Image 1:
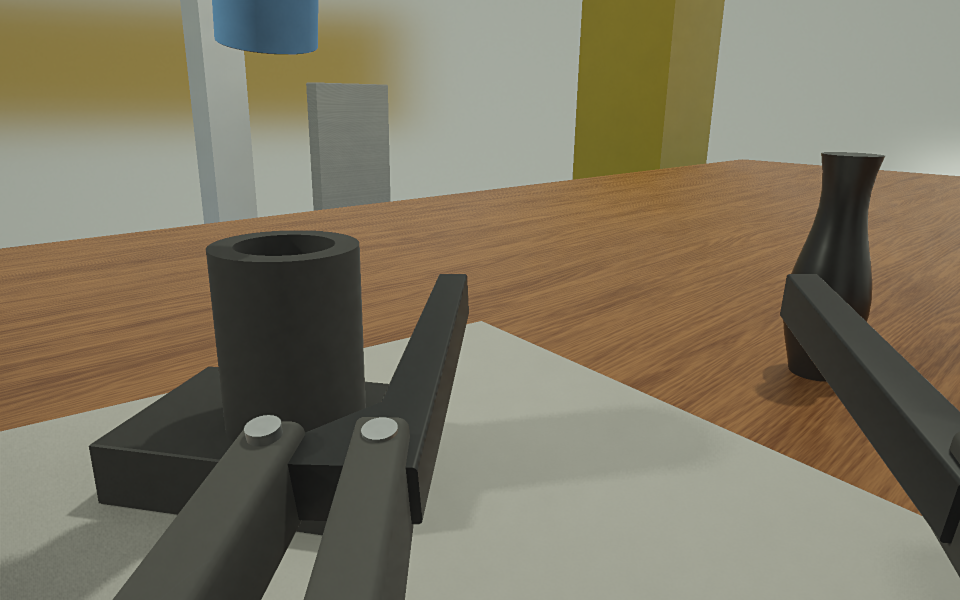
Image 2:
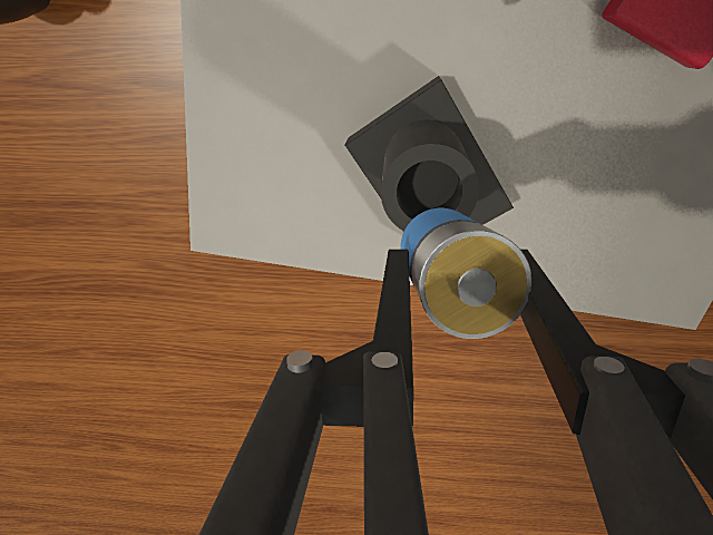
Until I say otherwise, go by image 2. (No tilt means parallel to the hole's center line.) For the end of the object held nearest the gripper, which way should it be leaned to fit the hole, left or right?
left

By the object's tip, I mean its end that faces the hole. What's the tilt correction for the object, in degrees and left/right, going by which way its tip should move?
8° right

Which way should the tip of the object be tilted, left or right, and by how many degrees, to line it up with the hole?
Right, 8 degrees

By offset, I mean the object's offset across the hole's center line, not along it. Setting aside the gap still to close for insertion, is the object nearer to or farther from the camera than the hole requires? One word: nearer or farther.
farther

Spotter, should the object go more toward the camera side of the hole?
Yes

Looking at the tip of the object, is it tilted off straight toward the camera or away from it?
Away

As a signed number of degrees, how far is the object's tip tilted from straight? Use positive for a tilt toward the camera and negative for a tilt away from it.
-13°
